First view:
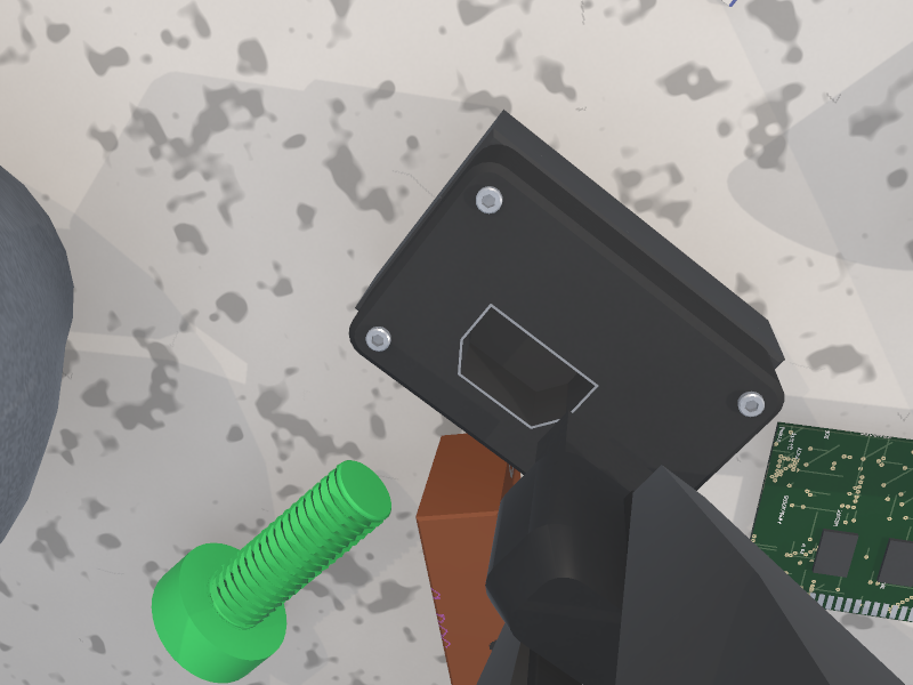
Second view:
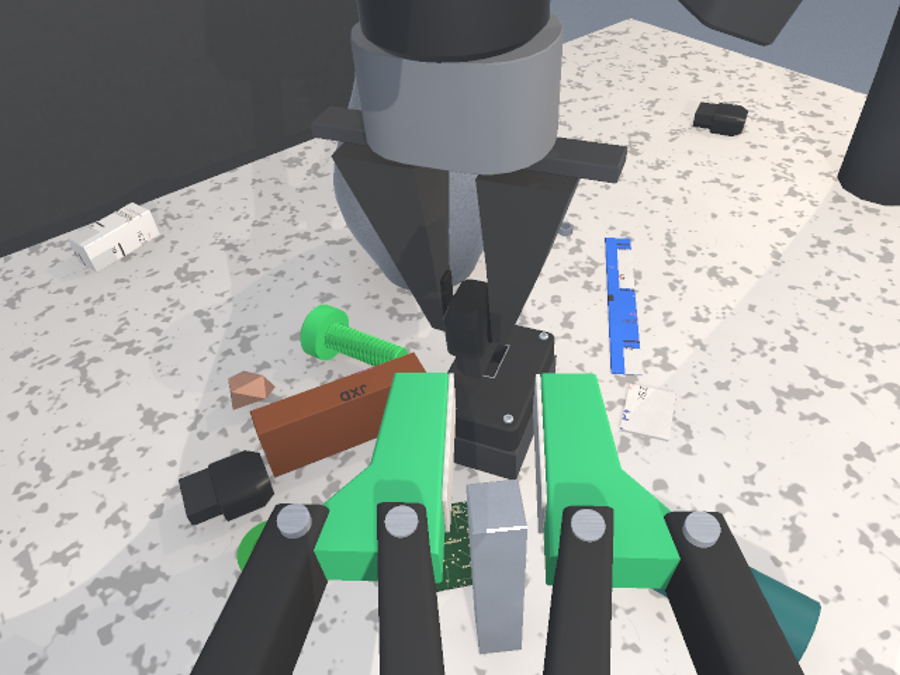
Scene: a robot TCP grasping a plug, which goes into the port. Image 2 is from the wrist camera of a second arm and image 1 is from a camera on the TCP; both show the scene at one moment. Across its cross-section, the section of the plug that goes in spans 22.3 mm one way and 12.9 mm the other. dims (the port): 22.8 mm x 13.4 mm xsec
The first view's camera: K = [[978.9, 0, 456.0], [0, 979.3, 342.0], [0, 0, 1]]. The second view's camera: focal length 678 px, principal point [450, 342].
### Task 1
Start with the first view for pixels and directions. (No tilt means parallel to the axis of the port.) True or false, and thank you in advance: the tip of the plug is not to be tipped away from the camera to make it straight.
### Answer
False
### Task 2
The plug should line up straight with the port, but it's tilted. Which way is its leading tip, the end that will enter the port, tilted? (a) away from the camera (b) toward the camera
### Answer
b
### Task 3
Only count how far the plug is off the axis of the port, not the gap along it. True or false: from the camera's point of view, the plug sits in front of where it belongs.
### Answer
False
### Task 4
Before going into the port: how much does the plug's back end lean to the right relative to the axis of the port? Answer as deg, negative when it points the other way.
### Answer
0
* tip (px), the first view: [597, 475]
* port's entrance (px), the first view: [519, 373]
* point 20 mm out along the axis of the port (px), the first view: [509, 426]
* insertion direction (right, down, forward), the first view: [0.13, -0.38, 0.91]
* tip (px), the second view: [476, 359]
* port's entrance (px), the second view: [488, 358]
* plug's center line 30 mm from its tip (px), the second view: [470, 310]
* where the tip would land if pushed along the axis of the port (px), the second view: [477, 383]
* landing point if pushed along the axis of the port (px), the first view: [597, 429]
